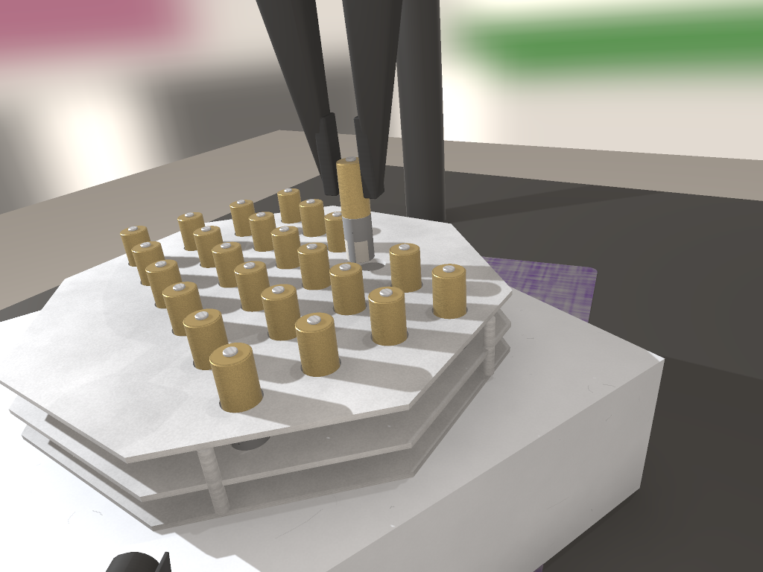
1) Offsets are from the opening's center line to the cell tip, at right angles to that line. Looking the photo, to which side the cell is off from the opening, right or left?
Left
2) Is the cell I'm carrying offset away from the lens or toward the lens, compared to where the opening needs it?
It's offset toward the lens.
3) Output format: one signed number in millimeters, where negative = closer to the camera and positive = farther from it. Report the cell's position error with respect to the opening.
-3.8
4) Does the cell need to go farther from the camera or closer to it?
Farther from the camera, by 3.8 mm.
